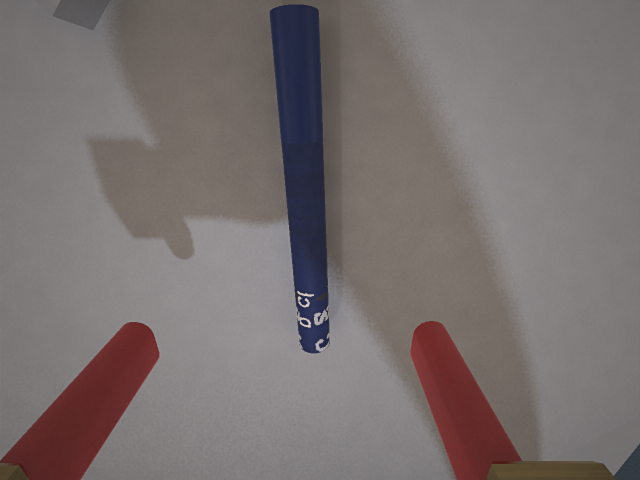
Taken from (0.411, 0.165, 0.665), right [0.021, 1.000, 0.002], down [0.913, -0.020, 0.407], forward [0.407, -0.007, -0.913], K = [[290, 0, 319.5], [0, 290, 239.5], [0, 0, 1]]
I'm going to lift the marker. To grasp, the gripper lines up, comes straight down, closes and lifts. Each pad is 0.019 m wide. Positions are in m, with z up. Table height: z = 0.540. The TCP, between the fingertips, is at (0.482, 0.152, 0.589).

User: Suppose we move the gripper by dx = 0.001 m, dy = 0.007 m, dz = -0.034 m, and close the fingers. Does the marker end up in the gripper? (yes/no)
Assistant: no

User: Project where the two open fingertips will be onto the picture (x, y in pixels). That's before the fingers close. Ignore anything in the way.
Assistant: (212, 289) and (405, 288)

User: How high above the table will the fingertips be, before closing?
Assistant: 0.016 m

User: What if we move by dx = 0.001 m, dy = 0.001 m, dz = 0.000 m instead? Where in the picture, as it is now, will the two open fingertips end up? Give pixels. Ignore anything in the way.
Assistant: (160, 343) and (413, 342)

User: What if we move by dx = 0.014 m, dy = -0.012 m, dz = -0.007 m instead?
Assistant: (145, 355) and (370, 355)

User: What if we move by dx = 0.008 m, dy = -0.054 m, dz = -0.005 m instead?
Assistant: (23, 351) and (257, 350)

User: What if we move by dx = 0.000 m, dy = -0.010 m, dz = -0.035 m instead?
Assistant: (174, 286) and (365, 285)

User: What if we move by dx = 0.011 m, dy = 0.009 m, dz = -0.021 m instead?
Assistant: (211, 325) and (415, 324)

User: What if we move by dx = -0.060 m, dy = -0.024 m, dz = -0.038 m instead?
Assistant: (106, 145) and (335, 145)
